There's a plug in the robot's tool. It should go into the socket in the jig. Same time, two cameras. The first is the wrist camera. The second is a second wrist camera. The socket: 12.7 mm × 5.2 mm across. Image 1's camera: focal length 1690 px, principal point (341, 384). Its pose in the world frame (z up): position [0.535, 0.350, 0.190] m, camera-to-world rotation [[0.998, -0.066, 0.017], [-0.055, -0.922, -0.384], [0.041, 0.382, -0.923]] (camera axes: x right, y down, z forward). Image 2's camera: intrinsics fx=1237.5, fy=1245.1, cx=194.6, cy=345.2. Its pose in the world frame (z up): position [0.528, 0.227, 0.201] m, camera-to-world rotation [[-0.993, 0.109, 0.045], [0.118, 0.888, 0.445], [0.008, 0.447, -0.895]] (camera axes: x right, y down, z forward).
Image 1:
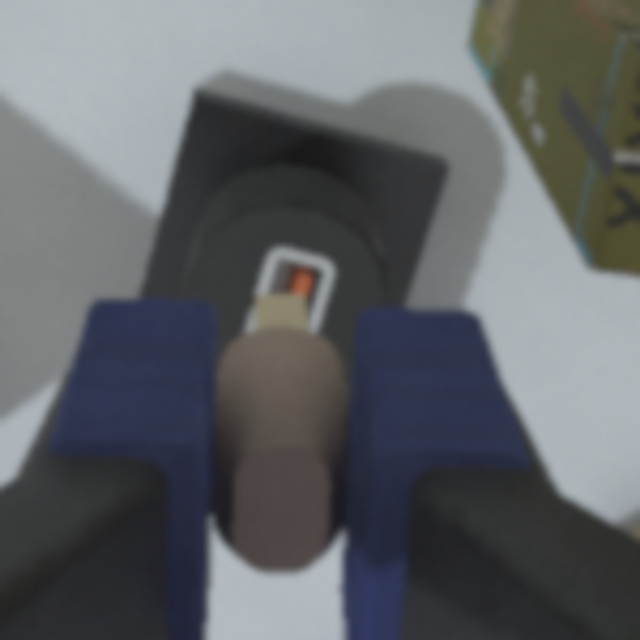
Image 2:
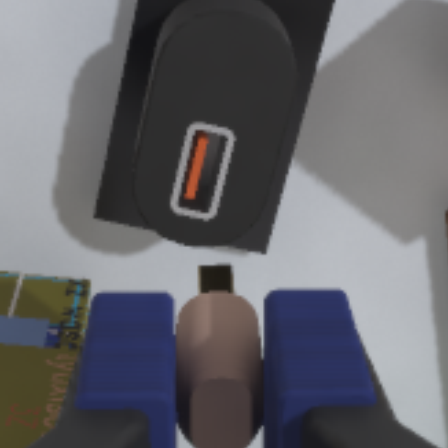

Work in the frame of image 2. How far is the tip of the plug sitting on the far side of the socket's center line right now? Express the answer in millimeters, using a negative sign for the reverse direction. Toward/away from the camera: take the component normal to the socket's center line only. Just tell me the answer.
7.9
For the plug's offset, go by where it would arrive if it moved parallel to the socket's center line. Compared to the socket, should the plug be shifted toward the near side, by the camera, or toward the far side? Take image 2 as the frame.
Toward the near side, 7.9 mm.
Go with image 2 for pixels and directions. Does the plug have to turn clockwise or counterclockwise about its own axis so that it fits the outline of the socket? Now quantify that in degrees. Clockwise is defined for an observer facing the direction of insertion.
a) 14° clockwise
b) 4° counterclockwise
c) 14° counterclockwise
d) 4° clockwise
a
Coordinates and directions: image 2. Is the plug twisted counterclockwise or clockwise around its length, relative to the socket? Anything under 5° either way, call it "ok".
counterclockwise
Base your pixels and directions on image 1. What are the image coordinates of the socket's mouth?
(285, 317)
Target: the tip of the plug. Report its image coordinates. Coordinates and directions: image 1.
(278, 358)
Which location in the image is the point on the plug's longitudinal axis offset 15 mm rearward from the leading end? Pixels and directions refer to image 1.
(279, 427)
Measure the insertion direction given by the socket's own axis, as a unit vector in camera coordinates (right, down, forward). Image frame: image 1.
[-0.04, -0.38, 0.92]
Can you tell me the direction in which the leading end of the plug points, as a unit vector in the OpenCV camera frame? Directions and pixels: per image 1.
[-0.04, -0.38, 0.92]
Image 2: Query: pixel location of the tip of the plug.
(215, 306)
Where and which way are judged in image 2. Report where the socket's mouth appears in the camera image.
(202, 171)
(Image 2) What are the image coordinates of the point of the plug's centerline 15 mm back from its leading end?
(218, 357)
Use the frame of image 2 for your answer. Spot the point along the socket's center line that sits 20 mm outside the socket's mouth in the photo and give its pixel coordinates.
(204, 218)
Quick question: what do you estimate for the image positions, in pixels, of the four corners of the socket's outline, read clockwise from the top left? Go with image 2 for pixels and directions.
(194, 128), (228, 135), (209, 213), (176, 206)
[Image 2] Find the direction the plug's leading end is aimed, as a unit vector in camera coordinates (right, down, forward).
[-0.01, -0.45, 0.89]
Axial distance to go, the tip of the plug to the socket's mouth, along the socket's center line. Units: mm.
31.8 mm
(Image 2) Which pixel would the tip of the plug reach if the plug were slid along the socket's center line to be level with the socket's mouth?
(210, 220)
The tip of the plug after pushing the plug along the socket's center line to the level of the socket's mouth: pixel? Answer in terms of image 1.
(276, 246)
